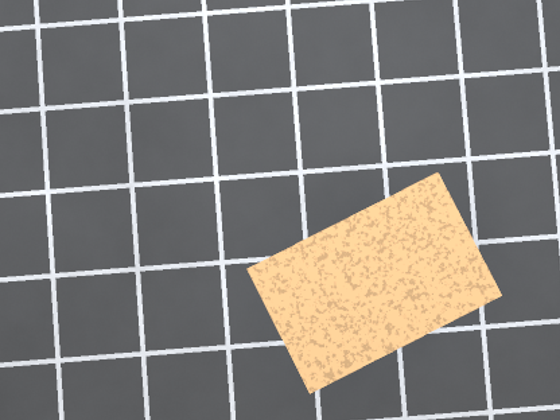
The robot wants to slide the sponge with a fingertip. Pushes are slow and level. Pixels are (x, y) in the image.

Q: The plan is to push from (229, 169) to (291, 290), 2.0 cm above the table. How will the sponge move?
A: It slides, and turns counterclockwise by about 20° (seen from above).
